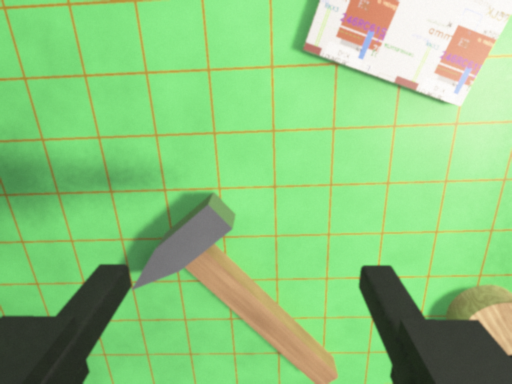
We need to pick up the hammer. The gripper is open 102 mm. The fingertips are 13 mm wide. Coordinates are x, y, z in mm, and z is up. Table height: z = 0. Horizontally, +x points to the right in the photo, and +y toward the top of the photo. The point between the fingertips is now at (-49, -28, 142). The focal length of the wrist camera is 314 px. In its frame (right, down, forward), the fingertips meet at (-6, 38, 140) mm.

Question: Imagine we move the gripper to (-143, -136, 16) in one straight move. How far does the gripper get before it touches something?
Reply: About 183 mm
